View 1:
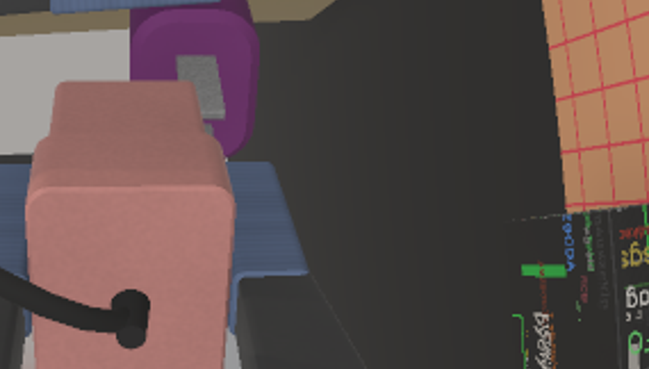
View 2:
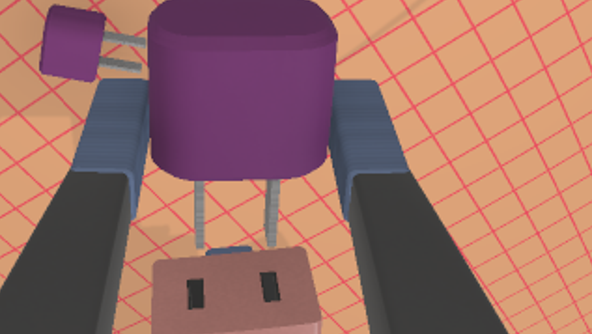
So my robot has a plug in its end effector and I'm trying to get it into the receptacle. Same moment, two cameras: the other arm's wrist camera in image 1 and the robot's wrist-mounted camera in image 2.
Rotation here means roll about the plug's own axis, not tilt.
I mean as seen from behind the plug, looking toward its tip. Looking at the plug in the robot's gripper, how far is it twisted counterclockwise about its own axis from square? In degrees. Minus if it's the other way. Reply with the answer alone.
+4
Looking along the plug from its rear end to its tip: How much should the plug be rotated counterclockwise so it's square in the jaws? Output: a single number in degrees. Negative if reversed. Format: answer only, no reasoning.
-4
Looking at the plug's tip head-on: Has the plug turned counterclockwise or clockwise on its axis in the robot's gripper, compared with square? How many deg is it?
Clockwise, 4 degrees
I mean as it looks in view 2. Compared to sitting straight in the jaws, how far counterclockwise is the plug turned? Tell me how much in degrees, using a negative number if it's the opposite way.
+4
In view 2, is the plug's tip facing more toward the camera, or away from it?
Away
